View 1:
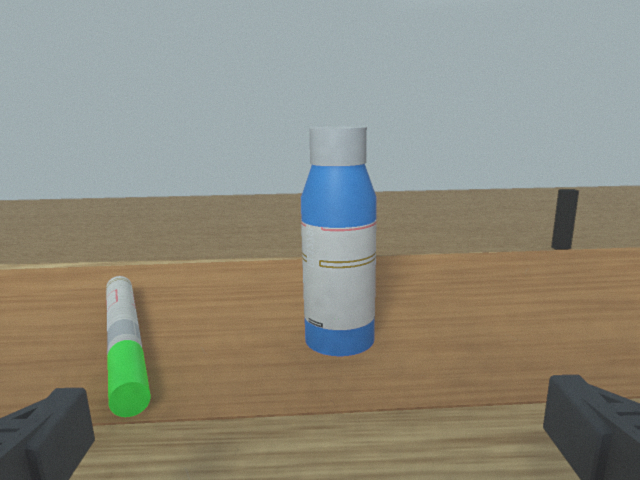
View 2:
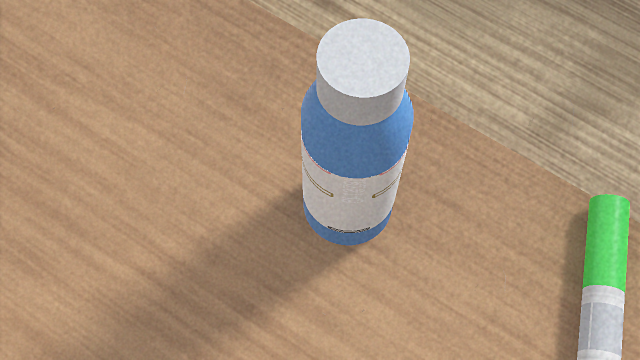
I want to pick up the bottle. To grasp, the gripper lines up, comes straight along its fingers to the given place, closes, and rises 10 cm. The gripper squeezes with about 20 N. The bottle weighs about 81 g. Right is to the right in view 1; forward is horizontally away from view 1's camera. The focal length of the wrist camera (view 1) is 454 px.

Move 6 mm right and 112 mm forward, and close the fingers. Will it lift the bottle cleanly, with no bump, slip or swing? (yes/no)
no

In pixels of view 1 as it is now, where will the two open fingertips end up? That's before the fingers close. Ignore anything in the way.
(219, 261) and (445, 255)

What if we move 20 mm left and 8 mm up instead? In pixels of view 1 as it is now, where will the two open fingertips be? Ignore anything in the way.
(0, 385) and (463, 373)

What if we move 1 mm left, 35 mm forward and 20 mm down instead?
(149, 397) and (482, 388)

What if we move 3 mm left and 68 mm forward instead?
(172, 298) and (452, 291)
